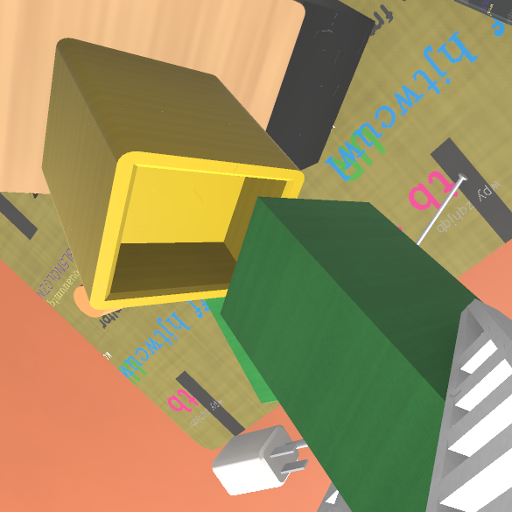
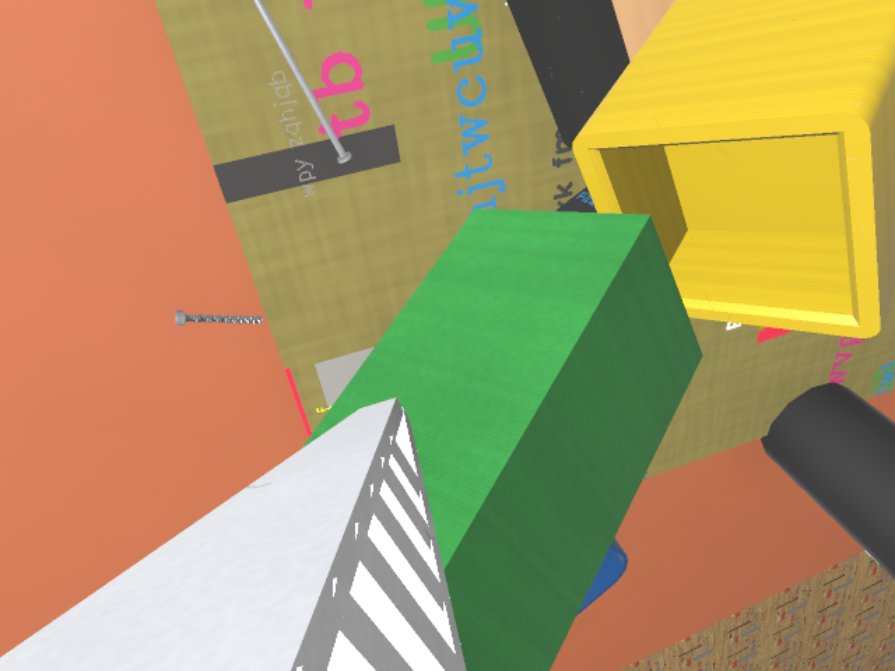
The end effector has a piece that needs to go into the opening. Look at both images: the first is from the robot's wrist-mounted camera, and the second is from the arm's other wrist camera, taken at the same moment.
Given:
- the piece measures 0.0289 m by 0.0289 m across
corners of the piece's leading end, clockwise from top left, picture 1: [258, 198], [360, 203], [323, 291], [224, 305]
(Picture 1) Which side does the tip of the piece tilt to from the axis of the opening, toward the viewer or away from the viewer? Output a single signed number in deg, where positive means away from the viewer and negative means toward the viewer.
1
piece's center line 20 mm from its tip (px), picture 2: [528, 380]
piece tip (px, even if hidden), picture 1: [295, 251]
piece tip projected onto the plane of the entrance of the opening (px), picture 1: [280, 231]
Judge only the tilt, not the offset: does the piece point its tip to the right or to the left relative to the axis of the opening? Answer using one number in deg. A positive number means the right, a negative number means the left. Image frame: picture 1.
-3
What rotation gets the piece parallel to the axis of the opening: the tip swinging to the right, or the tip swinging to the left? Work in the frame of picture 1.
right
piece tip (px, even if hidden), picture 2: [591, 275]
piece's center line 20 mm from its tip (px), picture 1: [345, 307]
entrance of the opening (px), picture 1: [204, 237]
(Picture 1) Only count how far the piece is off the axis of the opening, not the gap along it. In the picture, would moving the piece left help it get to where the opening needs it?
Yes
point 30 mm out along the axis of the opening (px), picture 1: [267, 339]
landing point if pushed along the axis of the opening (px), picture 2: [613, 240]
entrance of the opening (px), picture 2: [721, 236]
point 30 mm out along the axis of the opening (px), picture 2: [632, 409]
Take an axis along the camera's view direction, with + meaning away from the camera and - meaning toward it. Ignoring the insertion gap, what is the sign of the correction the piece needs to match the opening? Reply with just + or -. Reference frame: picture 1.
-
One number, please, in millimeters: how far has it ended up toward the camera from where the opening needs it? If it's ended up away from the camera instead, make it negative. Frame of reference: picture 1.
-10 mm
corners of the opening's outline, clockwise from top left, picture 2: [595, 154], [833, 140], [850, 321], [649, 299]
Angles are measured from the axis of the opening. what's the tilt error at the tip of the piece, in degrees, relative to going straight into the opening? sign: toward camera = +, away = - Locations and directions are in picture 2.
+4°
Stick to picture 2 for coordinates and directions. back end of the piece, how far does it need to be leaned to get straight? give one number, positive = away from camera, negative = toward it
-4°
